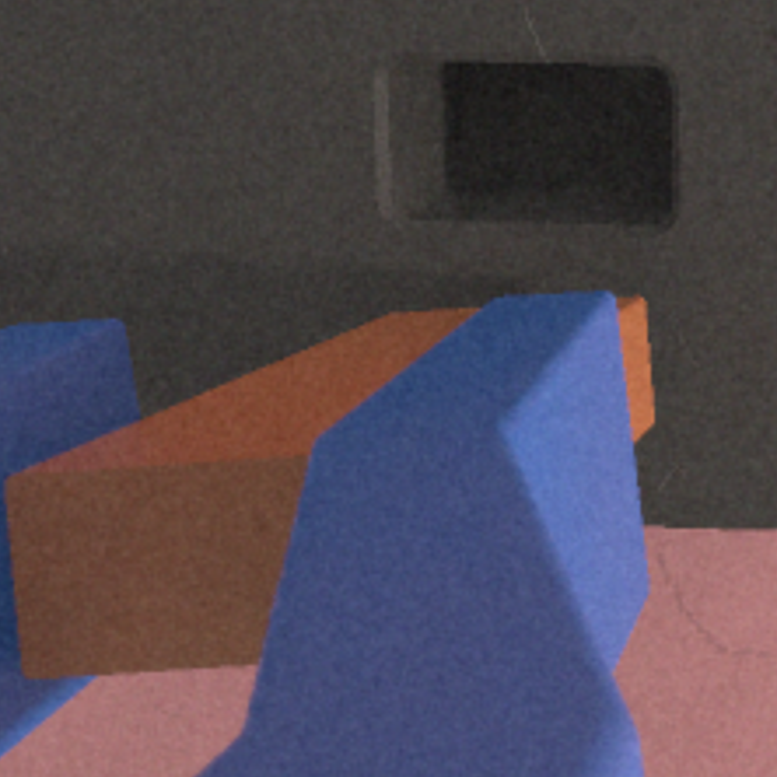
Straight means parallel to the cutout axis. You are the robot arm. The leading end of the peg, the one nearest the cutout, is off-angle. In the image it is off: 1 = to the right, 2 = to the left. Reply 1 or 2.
2
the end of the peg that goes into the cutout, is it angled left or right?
left
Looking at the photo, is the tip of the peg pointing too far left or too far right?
It's pointing too far left.
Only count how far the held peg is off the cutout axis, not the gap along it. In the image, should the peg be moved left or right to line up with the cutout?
Left
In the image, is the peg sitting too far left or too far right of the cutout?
Right
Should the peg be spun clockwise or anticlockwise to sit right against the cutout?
clockwise
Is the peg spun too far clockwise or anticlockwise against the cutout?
anticlockwise
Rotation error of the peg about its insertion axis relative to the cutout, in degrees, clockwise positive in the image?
-5
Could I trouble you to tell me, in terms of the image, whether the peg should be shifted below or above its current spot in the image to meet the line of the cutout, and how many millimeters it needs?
Above, 20.3 mm
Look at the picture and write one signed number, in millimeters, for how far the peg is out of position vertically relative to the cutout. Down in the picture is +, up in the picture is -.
+20.3 mm
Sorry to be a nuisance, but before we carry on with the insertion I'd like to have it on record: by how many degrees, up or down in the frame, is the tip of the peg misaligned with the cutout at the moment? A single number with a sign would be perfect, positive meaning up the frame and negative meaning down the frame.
-5°
